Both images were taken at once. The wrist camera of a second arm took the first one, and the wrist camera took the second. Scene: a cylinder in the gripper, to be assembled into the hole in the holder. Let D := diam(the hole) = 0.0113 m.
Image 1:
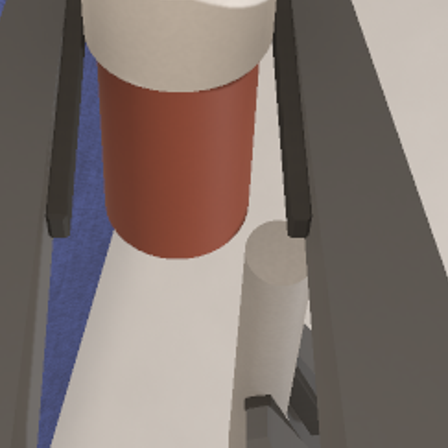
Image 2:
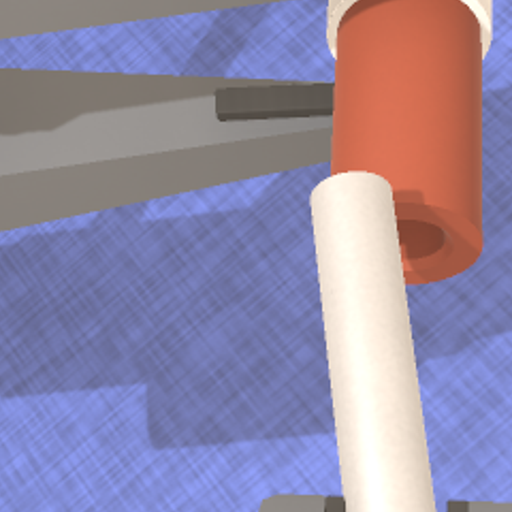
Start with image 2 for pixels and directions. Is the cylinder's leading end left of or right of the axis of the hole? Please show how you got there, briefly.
Tip at (351, 195), hole at (405, 246)
Gap along the axis ≈ 2.3 mm
Pushed straight in, it lands at (351, 180)
Its miss has a component of 55.0 px left
Scale that way ≈ 7.46 px/mm
Offset = 55.0 / 7.46 = 7.4 mm
=> left
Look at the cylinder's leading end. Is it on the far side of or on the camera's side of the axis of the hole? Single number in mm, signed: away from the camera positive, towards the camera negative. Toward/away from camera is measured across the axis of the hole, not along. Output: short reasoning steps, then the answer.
Image 2: tip at (351, 195), hole at (405, 246)
Image 1: tip at (280, 252), hole at (177, 198)
Let g be the gap along the axis, d the offset away from image 2's camera, and s the offset to the right in image 2
s ≈ -7.4 mm
In image 2 it looks -6.2 mm out along the axis: 0.86 g + 0.52 d + 0.01 s = -6.2
In image 1 it looks 15.3 mm across the axis (right is positive): -1.0 d + 0.03 s = 15.3
Solving: g = 2.3 mm, d = -15.5 mm
=> -15.5
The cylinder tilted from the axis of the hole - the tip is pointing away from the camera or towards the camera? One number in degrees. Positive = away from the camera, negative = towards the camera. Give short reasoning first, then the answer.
If it were straight, the cylinder would be seen about 57° from end-on
It's seen about 57° from end-on
Its rear end leans 57 - 57 = 0°
=> 0
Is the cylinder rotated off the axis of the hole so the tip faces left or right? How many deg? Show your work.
Tip at (351, 195)
30 mm back along its center line: (377, 410)
If it were straight, that would be at (343, 412)
The difference has a component of 34.6 px right
At about 8.39 px/mm, that's 34.6 / 8.39 = 4.1 mm
Its rear end leans asin(4.1 / 30) = 8° that way, so its tip points left
=> left, 8°
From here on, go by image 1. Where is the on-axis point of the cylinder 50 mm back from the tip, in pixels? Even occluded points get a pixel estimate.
(262, 385)
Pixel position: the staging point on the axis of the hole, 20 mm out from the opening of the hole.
(176, 276)
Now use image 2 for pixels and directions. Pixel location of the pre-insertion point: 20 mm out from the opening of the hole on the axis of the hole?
(402, 375)
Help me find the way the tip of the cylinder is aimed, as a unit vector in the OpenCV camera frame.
[-0.11, -0.93, 0.34]
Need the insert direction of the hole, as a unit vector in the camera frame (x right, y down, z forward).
[0.03, -0.94, 0.34]
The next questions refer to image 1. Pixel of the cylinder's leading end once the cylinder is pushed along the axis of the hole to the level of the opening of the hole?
(281, 243)
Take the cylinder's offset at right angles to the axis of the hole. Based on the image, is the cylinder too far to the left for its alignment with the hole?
No
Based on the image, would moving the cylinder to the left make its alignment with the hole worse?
No
